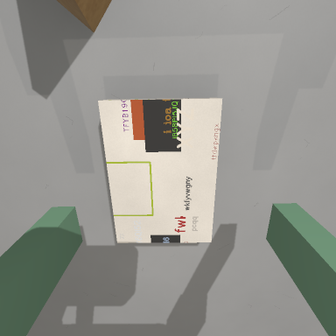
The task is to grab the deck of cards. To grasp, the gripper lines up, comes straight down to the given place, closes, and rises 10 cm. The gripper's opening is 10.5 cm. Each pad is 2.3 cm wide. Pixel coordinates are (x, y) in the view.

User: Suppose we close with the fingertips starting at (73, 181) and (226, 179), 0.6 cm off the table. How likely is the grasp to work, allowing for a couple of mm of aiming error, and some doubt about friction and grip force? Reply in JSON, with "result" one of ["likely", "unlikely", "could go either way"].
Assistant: {"result": "likely"}
